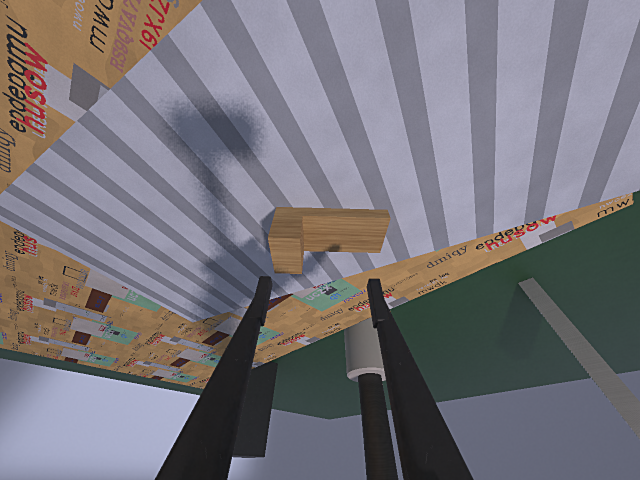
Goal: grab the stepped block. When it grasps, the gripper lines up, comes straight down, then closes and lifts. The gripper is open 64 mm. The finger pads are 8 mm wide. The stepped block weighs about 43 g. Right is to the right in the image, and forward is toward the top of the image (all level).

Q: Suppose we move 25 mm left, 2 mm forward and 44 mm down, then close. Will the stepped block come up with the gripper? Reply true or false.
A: true

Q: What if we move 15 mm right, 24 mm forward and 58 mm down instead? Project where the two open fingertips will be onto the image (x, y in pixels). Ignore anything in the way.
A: [299, 202] and [380, 203]

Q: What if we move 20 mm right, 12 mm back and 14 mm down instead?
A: [303, 275] and [388, 276]

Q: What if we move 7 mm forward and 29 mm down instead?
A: [277, 242] and [363, 244]

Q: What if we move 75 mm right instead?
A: [383, 282] and [480, 284]

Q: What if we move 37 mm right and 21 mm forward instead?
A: [327, 260] and [434, 262]

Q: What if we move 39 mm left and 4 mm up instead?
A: [212, 284] and [309, 286]

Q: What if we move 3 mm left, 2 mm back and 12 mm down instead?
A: [271, 268] and [360, 270]

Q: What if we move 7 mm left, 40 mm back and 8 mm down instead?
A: [272, 301] and [350, 303]
